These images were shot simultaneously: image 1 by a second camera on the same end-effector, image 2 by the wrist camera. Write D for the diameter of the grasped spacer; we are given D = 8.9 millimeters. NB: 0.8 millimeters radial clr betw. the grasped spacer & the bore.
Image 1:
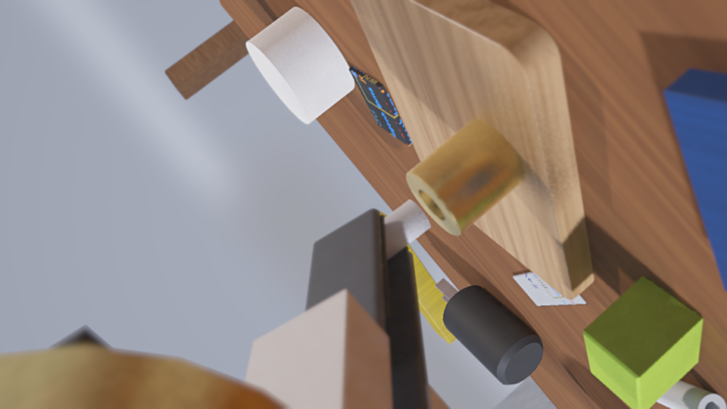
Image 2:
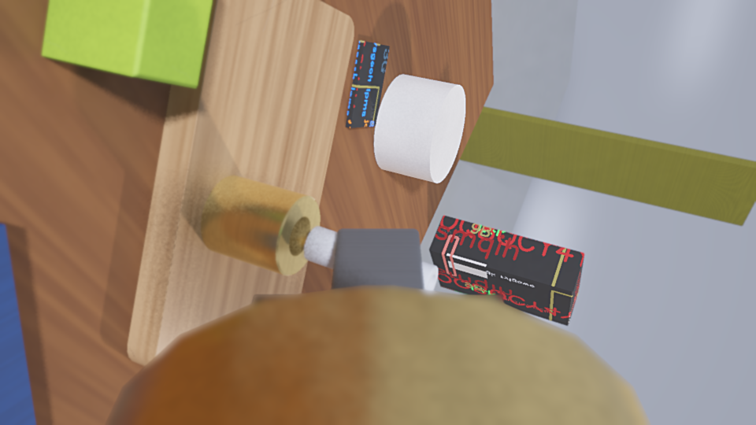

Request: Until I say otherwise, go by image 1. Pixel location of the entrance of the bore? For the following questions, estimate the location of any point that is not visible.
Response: (431, 205)

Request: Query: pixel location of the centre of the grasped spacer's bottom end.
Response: (419, 213)

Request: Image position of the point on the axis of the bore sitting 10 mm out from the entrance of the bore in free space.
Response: (402, 229)

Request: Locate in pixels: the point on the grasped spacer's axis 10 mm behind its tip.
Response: (388, 237)

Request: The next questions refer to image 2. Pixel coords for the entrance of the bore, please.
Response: (300, 236)

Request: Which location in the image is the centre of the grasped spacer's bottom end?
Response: (313, 243)

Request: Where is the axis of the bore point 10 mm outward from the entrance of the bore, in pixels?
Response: (335, 247)

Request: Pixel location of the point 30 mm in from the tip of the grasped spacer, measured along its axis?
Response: (424, 282)

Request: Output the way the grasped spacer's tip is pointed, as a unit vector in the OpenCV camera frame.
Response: [-0.90, -0.29, 0.33]

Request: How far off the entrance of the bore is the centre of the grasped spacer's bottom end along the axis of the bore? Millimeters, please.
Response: 4 mm

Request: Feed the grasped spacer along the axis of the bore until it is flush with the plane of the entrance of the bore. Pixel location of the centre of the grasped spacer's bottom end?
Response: (299, 238)

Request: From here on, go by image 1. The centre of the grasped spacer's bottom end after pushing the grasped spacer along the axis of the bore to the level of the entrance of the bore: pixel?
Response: (431, 203)

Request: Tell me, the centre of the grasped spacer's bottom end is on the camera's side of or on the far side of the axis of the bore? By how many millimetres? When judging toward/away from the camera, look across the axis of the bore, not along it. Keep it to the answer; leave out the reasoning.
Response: camera's side, 1 mm

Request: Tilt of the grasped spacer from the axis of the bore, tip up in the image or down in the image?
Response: down

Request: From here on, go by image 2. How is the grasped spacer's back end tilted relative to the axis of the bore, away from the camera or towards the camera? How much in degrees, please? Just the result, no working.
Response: away, 2°

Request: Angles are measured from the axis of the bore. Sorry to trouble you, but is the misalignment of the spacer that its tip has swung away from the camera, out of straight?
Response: No
